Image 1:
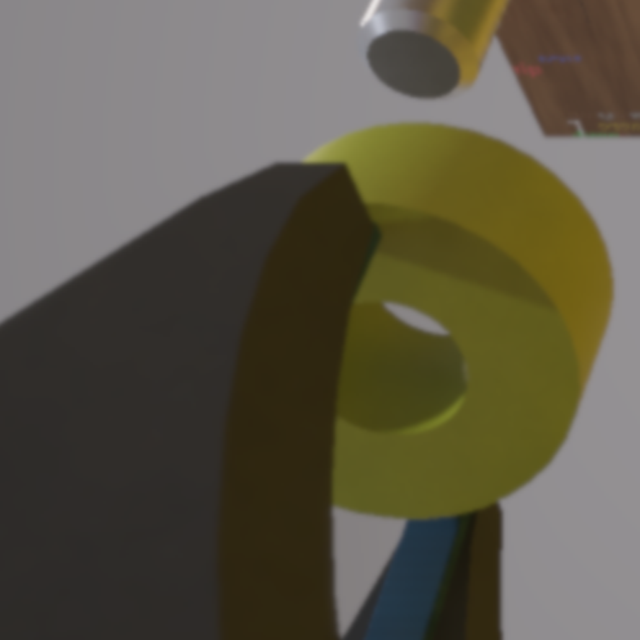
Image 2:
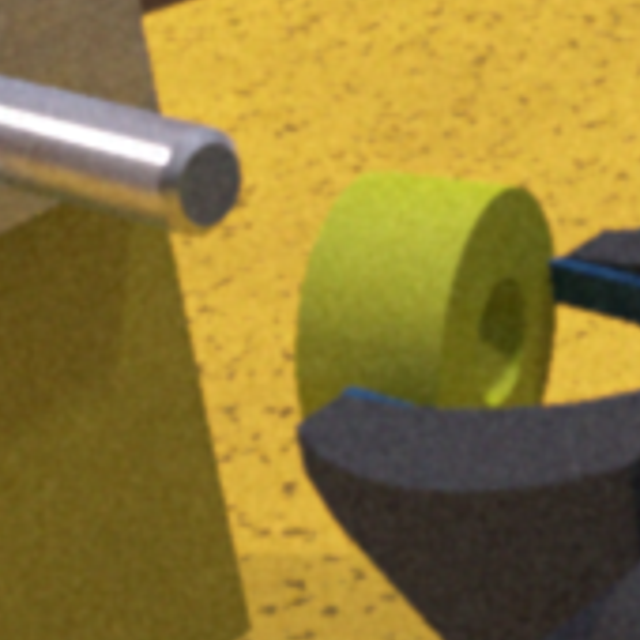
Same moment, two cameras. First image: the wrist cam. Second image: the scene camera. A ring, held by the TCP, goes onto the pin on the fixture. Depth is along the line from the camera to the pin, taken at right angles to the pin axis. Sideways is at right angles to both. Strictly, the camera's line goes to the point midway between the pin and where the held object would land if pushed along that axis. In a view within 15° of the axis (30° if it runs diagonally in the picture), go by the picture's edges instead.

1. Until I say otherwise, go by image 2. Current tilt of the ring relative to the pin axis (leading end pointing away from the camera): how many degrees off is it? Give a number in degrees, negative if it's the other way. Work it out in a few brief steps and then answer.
Leading end at (361, 321)
10 mm back along its center line: (469, 336)
If it were straight, that would be at (449, 346)
The difference has a component of 21.6 px farther from the camera
At about 7.57 px/mm, that's 21.6 / 7.57 = 2.9 mm
Its tail end leans asin(2.9 / 10) = 17° that way, so its leading end points closer to the camera
Answer: -17
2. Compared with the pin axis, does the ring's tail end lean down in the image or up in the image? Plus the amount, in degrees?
Up, 7°
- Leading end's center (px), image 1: (442, 274)
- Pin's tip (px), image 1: (414, 65)
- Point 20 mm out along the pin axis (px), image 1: (334, 234)
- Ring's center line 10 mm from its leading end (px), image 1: (399, 346)
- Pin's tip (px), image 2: (210, 184)
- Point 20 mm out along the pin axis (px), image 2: (372, 226)
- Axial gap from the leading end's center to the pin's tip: 20.7 mm
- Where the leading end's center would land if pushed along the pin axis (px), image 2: (195, 273)
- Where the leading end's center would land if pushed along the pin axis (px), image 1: (509, 97)
